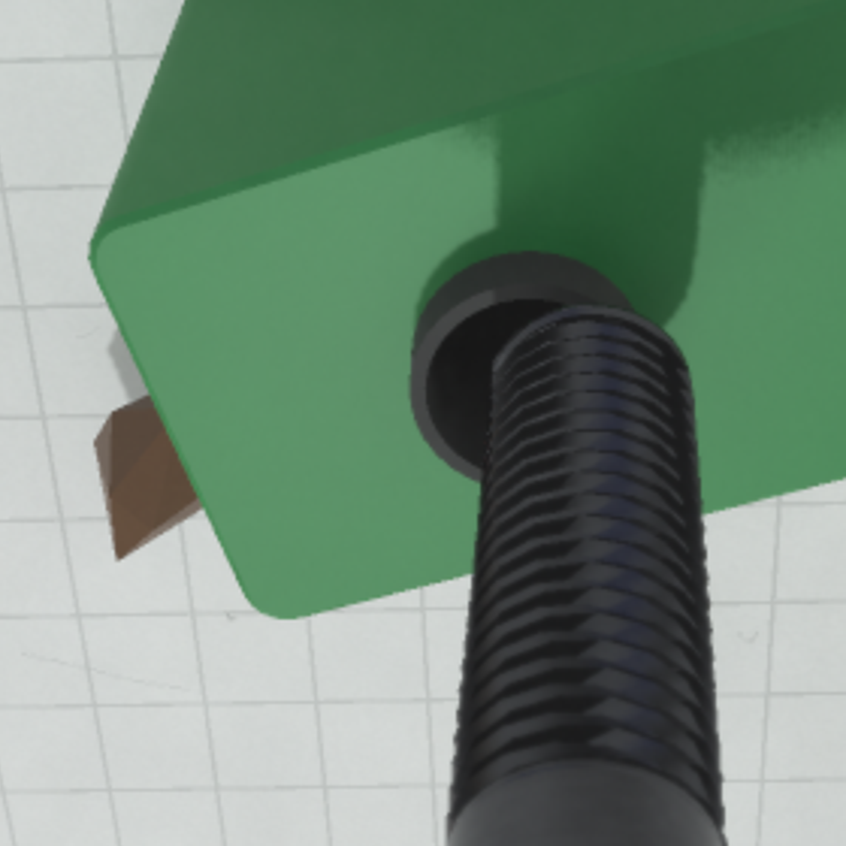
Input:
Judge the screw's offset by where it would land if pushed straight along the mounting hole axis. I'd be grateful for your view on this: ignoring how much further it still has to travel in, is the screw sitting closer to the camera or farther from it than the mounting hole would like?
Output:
closer
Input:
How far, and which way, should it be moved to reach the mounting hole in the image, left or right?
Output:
5 mm left
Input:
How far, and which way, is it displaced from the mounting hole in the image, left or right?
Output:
5 mm right
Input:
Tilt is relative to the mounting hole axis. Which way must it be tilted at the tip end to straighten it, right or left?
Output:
left
